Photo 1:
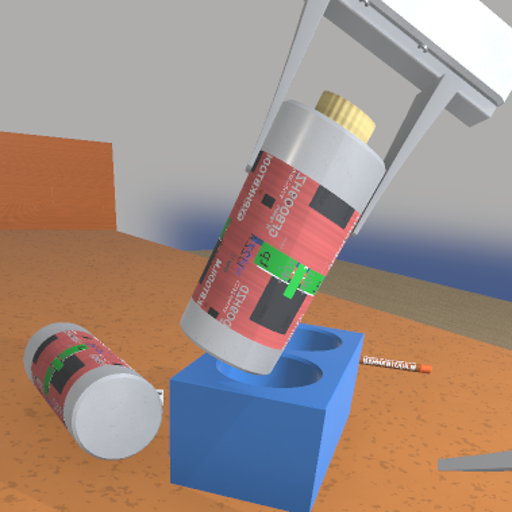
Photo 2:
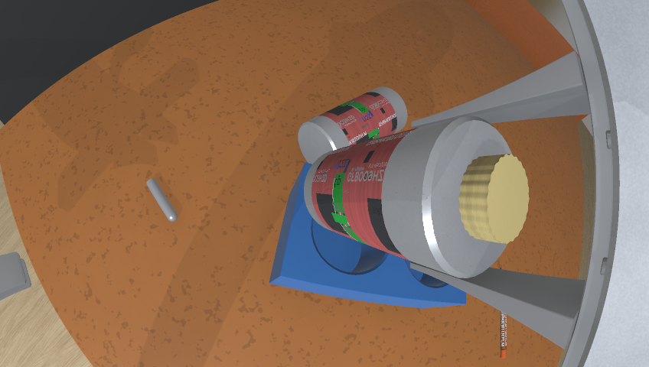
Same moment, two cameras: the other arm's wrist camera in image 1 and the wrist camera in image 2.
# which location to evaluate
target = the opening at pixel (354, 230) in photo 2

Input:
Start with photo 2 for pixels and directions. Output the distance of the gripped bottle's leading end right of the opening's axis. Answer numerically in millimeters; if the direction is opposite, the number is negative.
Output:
-13.8
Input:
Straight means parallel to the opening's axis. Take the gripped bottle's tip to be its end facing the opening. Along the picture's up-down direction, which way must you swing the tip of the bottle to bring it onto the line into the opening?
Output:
Downward
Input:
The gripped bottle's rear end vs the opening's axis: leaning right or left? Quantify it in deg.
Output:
6° right
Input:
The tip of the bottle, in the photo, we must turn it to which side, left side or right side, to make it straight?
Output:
right
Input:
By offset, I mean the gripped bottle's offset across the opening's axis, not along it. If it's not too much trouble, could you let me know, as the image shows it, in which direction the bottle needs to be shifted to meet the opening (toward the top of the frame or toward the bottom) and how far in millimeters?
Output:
Toward the bottom of the frame, 26.9 mm
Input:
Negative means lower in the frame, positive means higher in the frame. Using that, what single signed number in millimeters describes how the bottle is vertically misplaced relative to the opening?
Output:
+26.9 mm
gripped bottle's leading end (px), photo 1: (225, 349)
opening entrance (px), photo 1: (269, 367)
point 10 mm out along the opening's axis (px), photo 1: (271, 352)
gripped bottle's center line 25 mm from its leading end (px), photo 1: (244, 311)
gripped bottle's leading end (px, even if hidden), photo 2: (342, 190)
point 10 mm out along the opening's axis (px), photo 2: (359, 227)
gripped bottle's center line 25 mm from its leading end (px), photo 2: (358, 191)
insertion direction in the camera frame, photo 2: [-0.29, 0.41, 0.86]
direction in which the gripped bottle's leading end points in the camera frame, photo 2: [-0.37, 0.00, 0.93]
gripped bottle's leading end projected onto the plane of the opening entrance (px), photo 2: (336, 196)
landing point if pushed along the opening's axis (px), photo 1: (224, 369)
